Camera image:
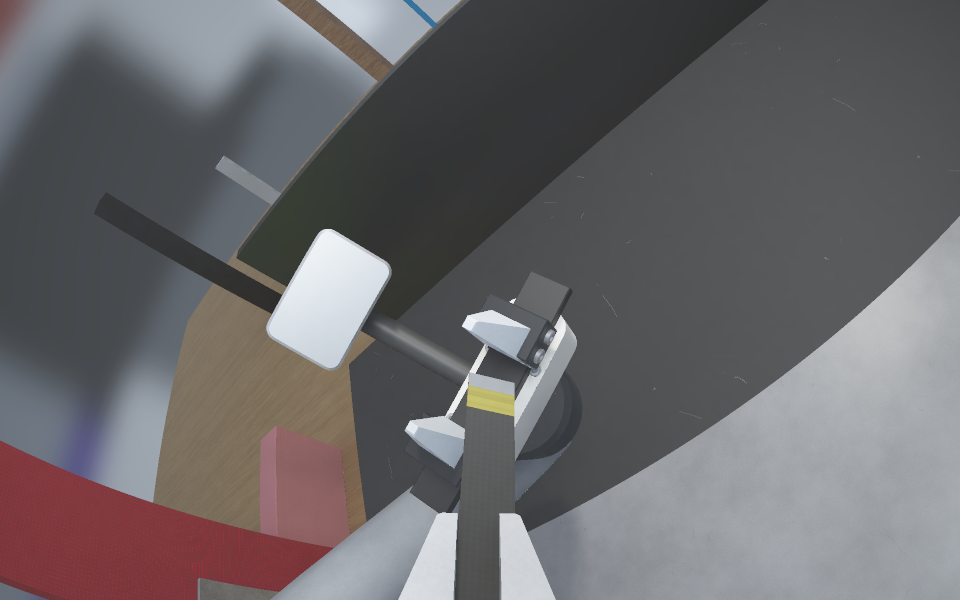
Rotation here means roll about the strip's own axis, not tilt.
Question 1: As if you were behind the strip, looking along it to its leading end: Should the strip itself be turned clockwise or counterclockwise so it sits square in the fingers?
Counterclockwise

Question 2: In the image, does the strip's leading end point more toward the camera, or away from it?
Away

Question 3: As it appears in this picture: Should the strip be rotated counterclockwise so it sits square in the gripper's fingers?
Yes

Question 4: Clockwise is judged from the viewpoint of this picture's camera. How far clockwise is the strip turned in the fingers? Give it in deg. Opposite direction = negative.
18

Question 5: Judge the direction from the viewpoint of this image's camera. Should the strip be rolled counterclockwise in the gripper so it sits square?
Yes
